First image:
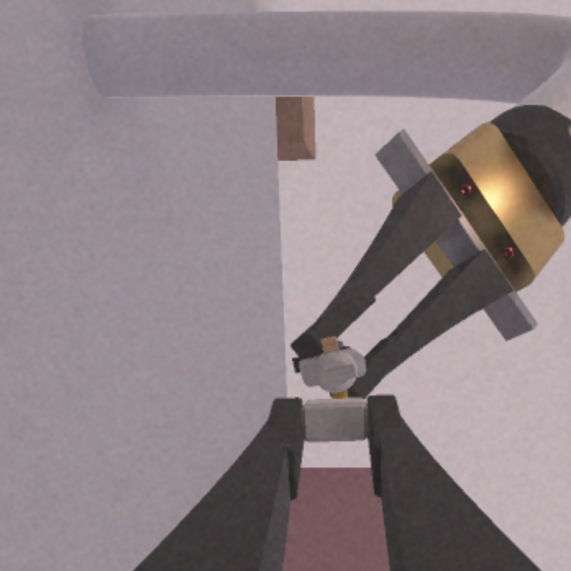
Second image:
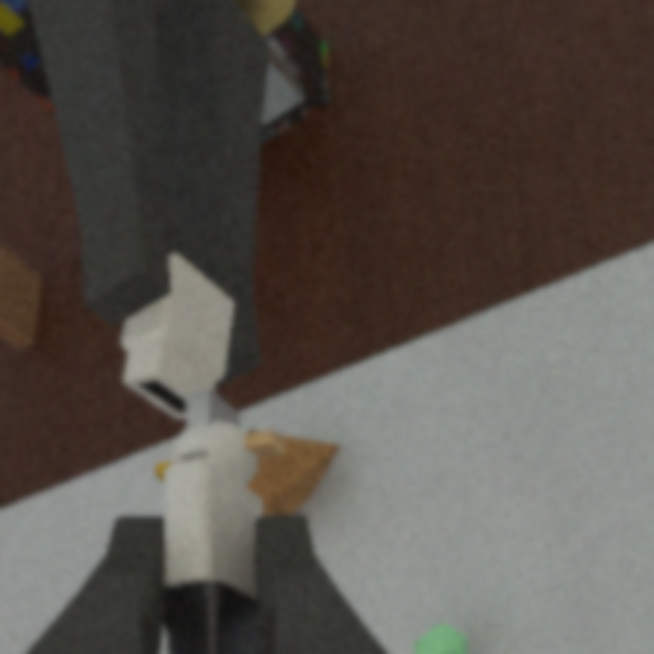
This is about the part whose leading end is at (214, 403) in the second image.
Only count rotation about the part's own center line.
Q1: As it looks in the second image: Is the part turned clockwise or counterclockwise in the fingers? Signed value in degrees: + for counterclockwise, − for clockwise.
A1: 27

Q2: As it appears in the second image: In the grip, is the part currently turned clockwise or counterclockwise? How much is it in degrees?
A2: 27° counterclockwise
